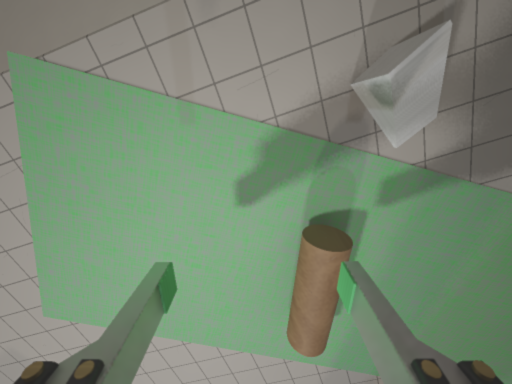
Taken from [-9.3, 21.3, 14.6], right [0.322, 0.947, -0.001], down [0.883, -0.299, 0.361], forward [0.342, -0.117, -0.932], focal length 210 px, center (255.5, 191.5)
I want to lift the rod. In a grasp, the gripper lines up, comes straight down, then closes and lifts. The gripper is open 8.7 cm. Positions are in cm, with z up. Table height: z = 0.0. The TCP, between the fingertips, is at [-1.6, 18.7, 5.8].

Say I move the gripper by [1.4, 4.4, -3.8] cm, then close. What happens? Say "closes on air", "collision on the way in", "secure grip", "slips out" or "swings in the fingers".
secure grip

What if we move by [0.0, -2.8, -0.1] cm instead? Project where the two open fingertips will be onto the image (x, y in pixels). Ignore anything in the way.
[130, 287] and [287, 286]

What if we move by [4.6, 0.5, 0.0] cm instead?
[217, 330] and [362, 329]
